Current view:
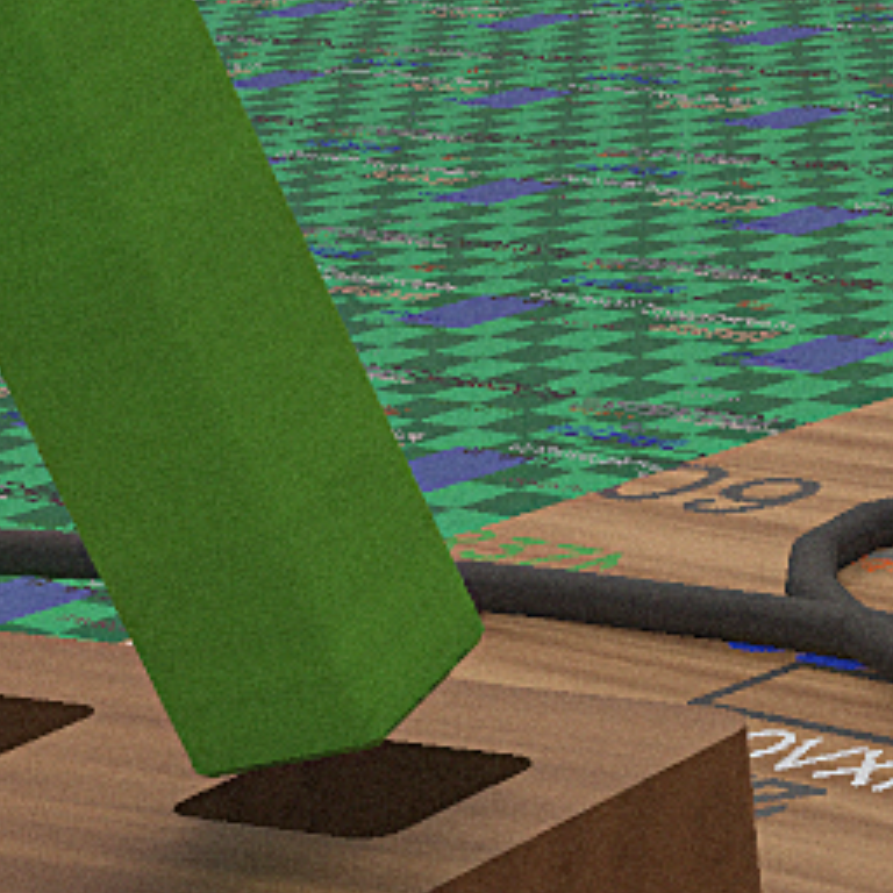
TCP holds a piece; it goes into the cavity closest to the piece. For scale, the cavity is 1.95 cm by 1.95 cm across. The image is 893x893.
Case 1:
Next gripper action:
Tilt the piece's tail end 18 degrees right and 3 degrees to the far side, pivoting on its leading end. Roll it 5 degrees clockwise, as seen from its tail end. Then push it straight in.
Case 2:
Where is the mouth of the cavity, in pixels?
(353, 785)
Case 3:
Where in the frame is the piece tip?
(345, 709)
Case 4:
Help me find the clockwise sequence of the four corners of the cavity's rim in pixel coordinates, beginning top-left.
(155, 812), (328, 732), (549, 758), (379, 842)
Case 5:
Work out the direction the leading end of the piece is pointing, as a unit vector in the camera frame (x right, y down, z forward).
[0.39, 0.87, 0.31]
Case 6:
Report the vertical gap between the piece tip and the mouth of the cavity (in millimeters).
5.5
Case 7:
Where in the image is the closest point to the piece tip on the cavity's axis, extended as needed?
(345, 709)
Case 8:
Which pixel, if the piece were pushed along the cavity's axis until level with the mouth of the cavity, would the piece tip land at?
(353, 785)
